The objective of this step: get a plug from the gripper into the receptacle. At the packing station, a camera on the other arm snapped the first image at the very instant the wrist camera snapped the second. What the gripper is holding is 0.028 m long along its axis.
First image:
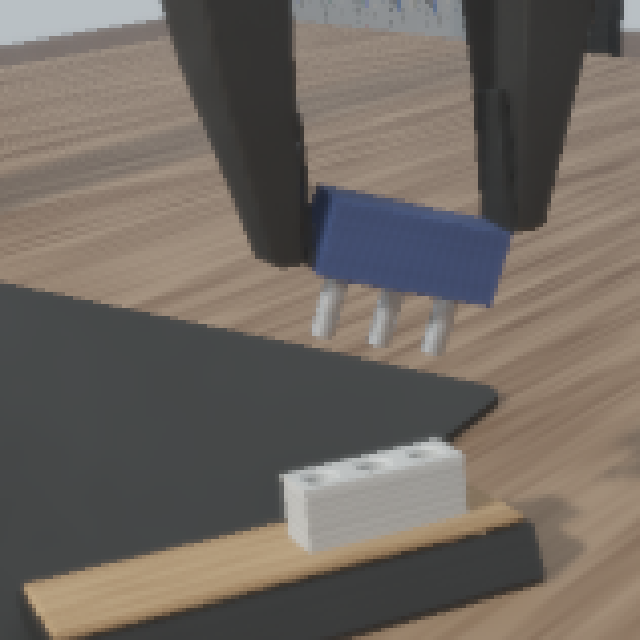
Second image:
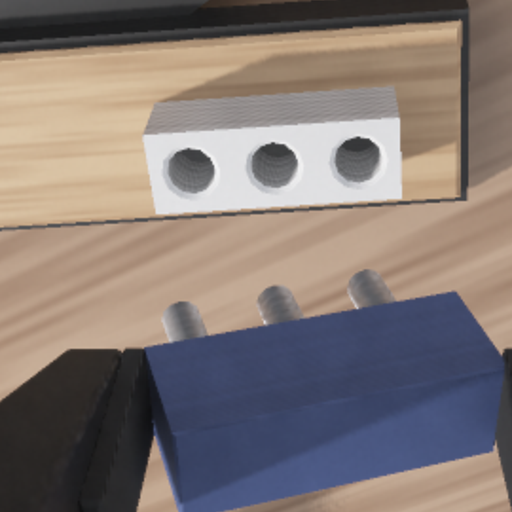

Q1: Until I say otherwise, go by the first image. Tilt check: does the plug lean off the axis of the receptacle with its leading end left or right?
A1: Left

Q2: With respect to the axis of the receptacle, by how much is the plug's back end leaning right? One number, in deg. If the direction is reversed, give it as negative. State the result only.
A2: +19

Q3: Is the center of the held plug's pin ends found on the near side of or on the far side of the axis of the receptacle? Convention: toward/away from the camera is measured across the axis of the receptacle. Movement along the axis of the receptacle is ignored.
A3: Near side

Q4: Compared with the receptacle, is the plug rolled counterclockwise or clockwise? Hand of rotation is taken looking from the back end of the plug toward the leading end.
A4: Clockwise
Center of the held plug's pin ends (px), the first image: (378, 343)
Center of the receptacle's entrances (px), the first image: (373, 464)
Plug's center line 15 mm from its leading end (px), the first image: (398, 271)
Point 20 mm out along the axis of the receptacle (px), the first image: (365, 371)
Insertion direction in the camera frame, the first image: [0.08, 0.95, 0.31]
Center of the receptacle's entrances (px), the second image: (274, 167)
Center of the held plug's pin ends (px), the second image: (274, 300)
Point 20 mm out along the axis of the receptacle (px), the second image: (268, 227)
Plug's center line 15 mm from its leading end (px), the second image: (310, 373)
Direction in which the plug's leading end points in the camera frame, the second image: [-0.31, -0.64, 0.70]
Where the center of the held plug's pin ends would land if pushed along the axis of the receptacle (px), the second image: (281, 210)
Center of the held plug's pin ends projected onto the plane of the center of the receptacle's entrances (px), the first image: (388, 472)
